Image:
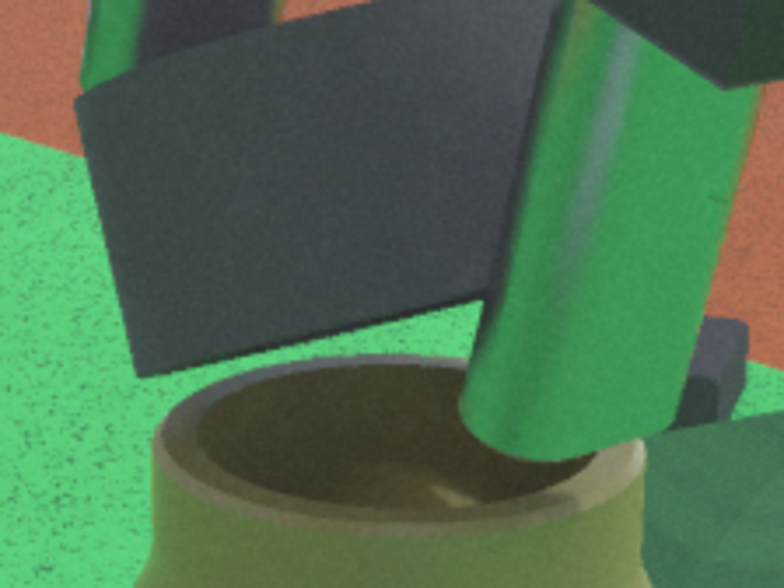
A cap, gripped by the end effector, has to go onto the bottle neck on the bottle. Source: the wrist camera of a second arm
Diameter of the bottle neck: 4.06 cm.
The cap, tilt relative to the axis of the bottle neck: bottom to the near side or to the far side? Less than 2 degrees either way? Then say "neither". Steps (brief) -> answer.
If it were straight, the cap would be seen about 72° from end-on
It's seen about 91° from end-on
Its top leans 91 - 72 = 19° to the far side, so its bottom points to the near side
=> near side
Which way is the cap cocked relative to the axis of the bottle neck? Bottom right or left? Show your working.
Bottom at (402, 316)
20 mm back along its center line: (344, 78)
If it were straight, that would be at (407, 76)
The difference has a component of 63.5 px left
At about 12.42 px/mm, that's 63.5 / 12.42 = 5.1 mm
Its top leans asin(5.1 / 20) = 15° that way, so its bottom points right
=> right
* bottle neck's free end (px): (399, 431)
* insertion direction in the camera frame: [-0.03, 0.97, 0.26]
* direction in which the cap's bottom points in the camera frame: [0.23, 0.97, -0.07]
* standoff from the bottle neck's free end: 10.0 mm
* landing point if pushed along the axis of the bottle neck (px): (399, 431)
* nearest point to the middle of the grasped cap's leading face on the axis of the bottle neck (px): (401, 315)
